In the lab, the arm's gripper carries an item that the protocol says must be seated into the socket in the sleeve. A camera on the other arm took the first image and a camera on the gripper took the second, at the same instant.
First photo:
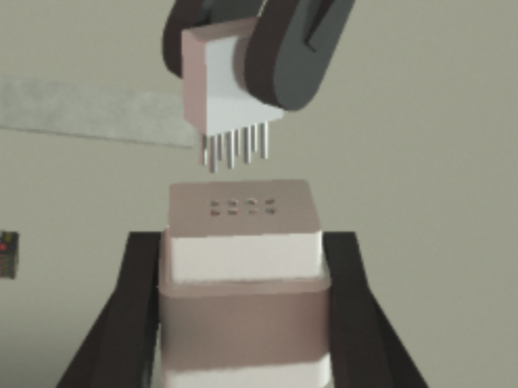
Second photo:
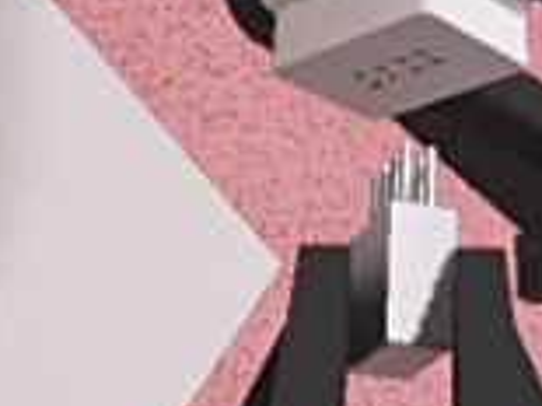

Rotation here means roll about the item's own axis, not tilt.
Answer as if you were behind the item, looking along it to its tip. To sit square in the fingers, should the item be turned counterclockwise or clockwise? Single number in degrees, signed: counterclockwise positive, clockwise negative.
20

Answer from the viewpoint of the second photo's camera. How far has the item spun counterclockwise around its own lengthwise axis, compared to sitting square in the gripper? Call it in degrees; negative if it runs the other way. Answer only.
-20
